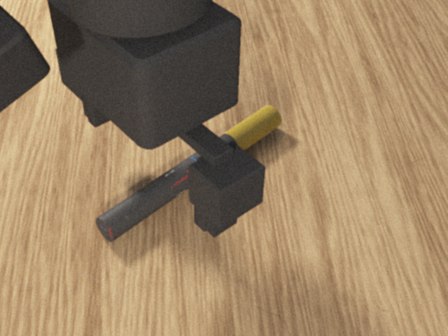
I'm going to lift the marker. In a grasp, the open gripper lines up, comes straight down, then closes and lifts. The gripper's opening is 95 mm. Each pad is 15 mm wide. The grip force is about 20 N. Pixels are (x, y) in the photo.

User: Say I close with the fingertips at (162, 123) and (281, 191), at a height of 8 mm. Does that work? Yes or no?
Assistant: Yes
